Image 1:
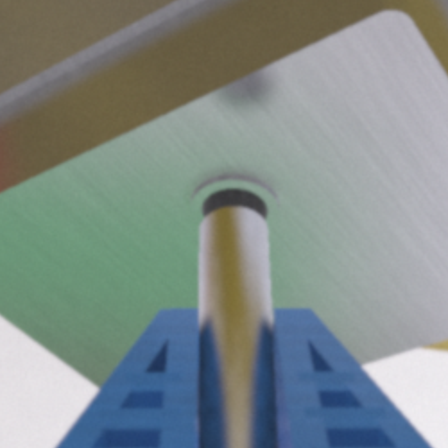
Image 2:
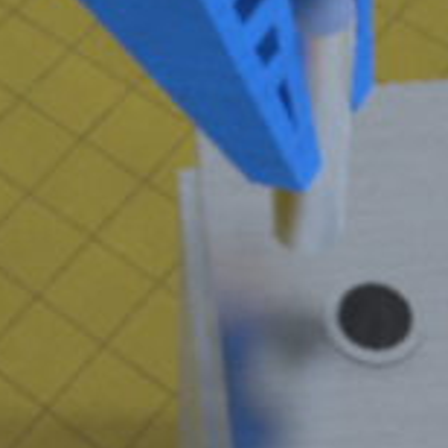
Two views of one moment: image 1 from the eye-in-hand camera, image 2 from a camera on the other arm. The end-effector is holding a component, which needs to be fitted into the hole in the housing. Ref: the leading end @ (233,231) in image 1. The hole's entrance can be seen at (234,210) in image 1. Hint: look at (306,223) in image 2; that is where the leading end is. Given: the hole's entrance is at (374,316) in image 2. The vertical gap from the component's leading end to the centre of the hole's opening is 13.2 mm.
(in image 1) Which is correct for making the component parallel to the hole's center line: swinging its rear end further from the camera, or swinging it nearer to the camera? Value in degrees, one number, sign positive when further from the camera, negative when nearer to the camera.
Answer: 4
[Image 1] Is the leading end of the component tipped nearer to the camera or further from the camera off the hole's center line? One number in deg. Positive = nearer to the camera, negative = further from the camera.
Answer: -4
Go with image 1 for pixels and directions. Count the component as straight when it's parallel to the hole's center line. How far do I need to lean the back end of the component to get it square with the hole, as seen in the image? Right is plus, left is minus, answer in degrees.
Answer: -3°
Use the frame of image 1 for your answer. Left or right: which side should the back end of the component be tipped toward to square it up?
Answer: Left
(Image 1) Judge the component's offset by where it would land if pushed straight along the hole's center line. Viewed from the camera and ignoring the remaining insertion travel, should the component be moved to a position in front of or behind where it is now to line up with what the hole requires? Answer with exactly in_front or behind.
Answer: behind
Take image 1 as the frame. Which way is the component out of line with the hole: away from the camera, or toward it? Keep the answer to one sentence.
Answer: It is out of line toward the camera.
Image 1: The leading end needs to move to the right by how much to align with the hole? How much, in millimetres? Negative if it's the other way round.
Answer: 0.0
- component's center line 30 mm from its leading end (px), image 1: (237,419)
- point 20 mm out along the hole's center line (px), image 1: (228,320)
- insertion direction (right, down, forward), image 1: [0.04, -0.81, 0.58]
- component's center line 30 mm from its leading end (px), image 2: (312,60)
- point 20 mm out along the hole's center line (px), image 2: (389,232)
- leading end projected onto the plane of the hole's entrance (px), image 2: (300,278)
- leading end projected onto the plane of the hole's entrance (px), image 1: (237,159)
